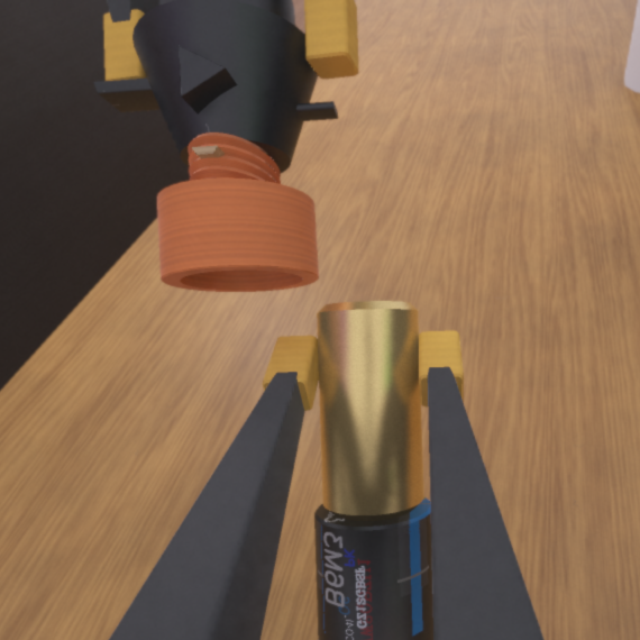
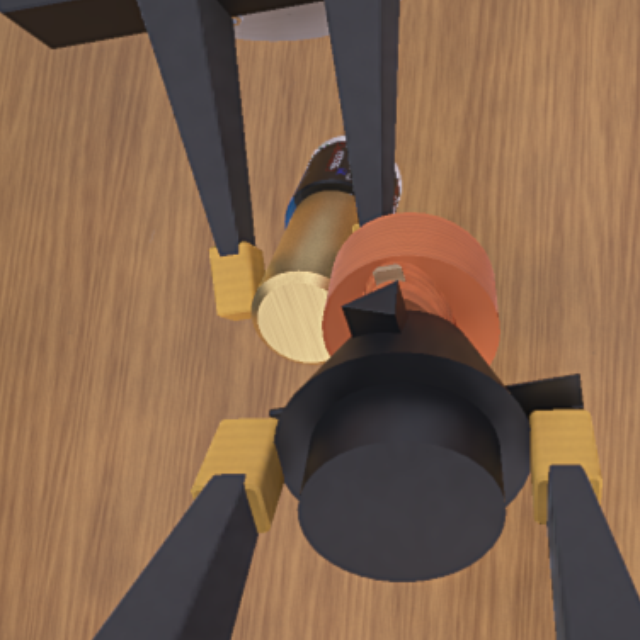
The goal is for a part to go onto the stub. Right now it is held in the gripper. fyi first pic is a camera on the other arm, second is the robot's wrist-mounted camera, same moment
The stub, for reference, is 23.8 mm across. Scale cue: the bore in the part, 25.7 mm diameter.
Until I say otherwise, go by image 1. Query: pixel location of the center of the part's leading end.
(243, 281)
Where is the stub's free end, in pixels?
(367, 304)
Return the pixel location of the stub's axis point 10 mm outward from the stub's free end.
(366, 262)
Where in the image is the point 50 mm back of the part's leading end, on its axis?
(232, 62)
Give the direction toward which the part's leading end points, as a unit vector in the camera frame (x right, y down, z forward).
[0.07, 1.00, -0.05]
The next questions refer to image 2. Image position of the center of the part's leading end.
(414, 286)
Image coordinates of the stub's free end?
(305, 324)
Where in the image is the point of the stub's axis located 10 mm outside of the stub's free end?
(296, 349)
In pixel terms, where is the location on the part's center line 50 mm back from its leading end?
(406, 453)
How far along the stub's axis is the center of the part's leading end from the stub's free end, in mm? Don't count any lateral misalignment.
5.5 mm
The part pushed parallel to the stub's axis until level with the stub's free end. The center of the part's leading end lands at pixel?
(416, 273)
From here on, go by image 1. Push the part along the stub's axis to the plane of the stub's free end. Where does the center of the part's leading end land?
(244, 306)
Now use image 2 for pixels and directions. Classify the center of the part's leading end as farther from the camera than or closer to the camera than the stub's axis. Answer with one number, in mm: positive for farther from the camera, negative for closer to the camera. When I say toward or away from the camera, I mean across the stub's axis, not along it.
-19.3
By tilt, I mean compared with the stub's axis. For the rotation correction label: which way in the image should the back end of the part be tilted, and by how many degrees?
Left, 3°
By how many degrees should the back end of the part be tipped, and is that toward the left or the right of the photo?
3°, toward the left.
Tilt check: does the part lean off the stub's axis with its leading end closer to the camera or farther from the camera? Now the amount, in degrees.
closer, 1 degree
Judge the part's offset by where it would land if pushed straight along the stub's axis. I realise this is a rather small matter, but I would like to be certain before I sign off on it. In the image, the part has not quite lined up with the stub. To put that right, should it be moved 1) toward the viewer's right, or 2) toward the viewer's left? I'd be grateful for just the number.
2
